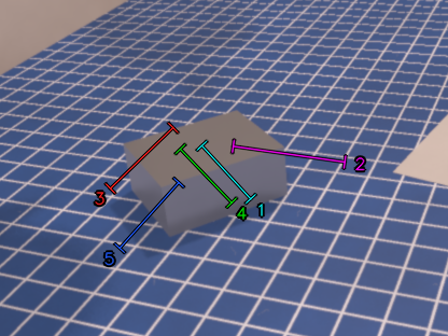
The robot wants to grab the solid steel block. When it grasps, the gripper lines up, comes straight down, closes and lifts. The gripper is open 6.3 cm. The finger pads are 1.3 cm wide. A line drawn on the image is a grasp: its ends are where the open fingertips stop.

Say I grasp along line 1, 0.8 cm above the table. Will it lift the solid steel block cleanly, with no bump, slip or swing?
Yes
